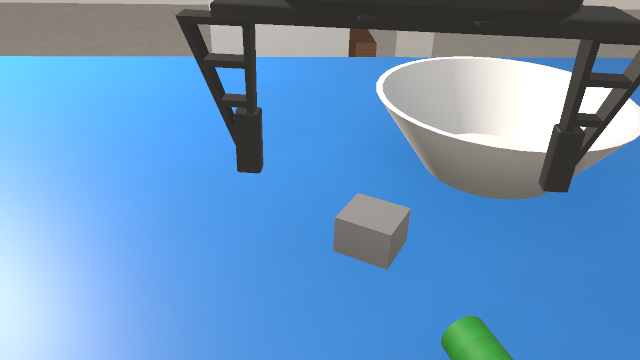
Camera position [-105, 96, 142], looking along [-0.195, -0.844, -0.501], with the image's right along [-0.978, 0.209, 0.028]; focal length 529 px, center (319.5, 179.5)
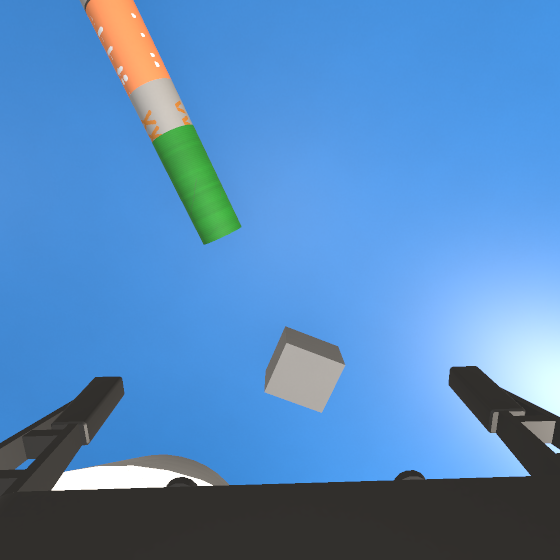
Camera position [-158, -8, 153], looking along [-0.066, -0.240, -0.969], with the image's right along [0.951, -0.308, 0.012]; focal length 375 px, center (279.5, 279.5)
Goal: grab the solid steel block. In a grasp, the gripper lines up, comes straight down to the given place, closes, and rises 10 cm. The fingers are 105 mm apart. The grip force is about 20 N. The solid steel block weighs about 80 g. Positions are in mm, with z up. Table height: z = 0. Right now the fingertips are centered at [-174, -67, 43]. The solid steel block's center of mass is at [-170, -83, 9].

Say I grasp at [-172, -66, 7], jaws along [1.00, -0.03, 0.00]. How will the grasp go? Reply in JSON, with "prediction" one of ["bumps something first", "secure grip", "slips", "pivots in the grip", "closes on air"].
{"prediction": "slips"}
